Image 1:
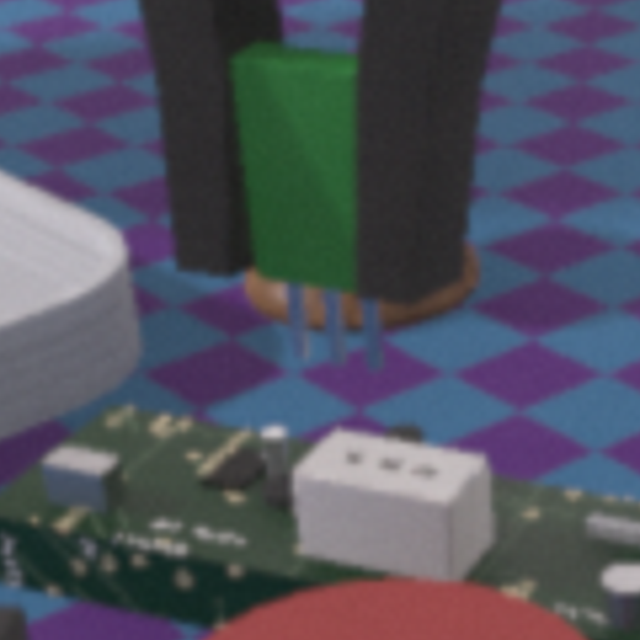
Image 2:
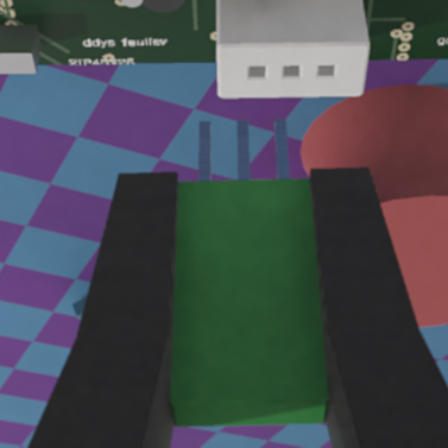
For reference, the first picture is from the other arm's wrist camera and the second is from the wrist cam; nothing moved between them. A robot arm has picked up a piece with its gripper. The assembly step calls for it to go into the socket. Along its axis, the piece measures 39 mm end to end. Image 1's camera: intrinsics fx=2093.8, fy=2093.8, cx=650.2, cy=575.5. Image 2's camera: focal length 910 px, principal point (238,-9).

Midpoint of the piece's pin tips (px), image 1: (338,361)
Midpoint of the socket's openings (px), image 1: (390,463)
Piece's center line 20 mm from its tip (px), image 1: (322,209)
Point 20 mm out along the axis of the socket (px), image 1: (377,316)
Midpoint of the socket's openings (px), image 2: (292,72)
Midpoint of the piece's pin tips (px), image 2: (242,123)
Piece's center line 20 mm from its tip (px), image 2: (245,255)
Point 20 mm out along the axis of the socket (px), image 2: (301,187)
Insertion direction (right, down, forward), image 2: [-0.02, -0.68, 0.73]
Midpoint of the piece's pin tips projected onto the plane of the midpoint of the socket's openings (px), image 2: (241,60)
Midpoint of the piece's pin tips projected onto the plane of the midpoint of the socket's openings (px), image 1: (347,443)
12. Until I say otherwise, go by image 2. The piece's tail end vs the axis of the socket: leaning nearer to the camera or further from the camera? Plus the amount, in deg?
0°
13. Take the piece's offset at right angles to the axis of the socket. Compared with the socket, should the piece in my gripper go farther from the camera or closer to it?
It should go farther from the camera.
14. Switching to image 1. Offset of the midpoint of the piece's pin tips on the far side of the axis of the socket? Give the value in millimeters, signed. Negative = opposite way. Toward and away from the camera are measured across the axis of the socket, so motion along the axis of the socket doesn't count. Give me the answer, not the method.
+6.1
